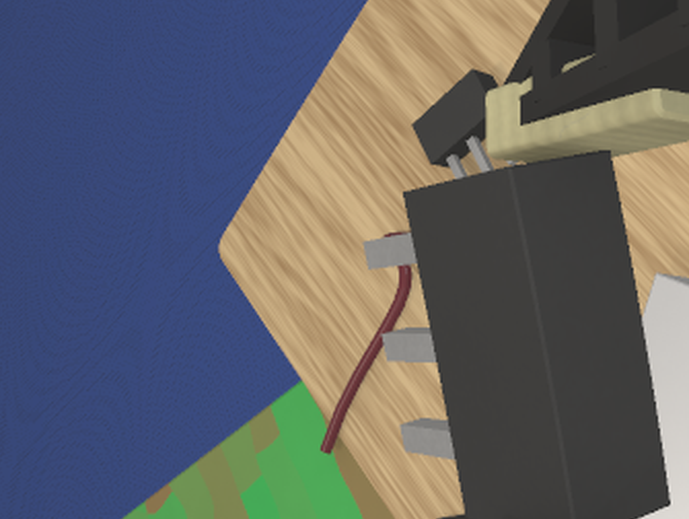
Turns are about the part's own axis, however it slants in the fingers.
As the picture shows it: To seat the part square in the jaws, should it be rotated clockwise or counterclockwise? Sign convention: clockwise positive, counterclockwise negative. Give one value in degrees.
13
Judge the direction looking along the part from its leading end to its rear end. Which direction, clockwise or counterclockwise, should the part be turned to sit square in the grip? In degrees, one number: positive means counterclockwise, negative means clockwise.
13
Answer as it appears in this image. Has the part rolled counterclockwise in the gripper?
Yes
